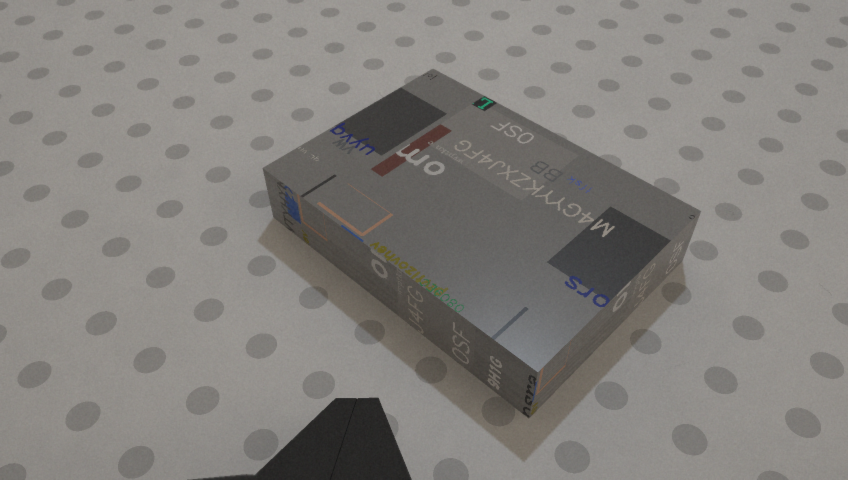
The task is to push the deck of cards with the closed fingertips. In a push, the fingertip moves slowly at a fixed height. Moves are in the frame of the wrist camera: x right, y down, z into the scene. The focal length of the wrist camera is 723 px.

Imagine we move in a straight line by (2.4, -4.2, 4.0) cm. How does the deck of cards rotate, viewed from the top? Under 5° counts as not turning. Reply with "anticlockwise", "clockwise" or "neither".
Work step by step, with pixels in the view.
The push goes from (358, 420) to (458, 233).
In the view, it goes mostly up.
The center of mass is at (472, 214).
The push's line passes through the center of mass.
Pushing up, through the center of mass, slides it with almost no turn.
Answer: neither

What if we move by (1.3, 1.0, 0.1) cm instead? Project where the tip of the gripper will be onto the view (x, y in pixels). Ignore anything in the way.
(415, 463)
